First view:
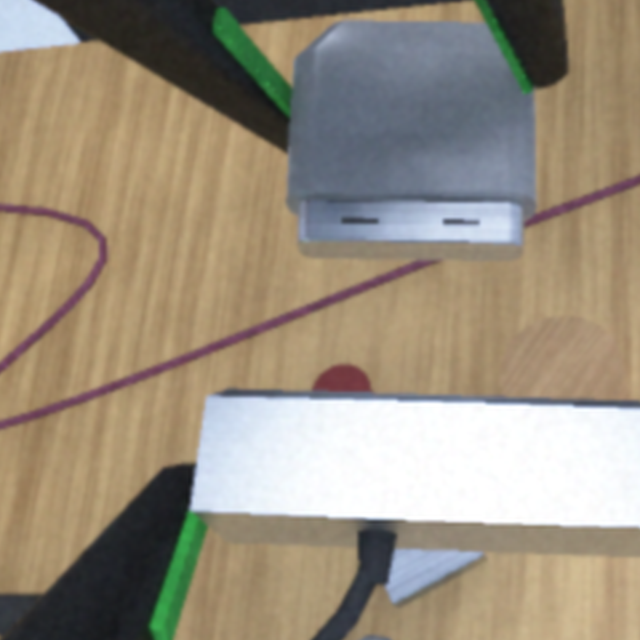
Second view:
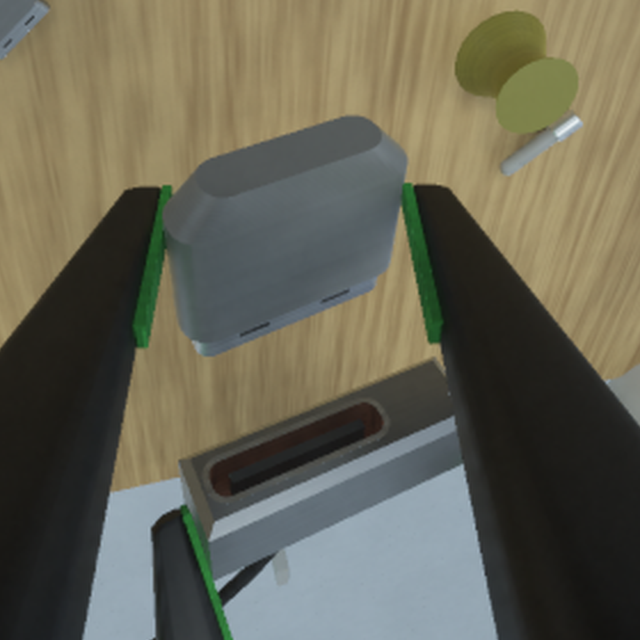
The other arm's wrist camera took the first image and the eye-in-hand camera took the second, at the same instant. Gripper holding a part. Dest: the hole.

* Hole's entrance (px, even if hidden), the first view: [385, 412]
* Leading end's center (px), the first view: [410, 251]
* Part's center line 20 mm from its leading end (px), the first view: [413, 129]
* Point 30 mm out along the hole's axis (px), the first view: [399, 212]
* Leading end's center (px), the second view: [286, 308]
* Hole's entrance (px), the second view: [299, 447]
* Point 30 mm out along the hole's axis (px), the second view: [300, 340]
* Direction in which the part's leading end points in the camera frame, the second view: [-0.04, 0.72, 0.69]
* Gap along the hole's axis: 28.7 mm
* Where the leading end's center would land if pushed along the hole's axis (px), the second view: [286, 410]
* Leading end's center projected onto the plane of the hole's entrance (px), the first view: [399, 434]
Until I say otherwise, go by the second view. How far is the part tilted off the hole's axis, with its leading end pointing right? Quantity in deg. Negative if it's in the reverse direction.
-1.2
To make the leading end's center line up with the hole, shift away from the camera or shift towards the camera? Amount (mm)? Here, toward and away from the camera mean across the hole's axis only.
Towards, 7.9 mm
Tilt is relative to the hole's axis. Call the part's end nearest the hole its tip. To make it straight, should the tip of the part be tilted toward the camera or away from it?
The tip should be tilted 6.6° toward the camera.
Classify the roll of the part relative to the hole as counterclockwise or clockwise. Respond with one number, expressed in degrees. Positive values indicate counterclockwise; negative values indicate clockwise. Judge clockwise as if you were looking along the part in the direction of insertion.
2.0
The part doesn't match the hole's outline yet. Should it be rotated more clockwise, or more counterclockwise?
It should be rotated more clockwise.
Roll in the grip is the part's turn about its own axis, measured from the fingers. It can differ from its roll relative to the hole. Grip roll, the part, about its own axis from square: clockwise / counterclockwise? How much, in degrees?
Counterclockwise, 26.0°
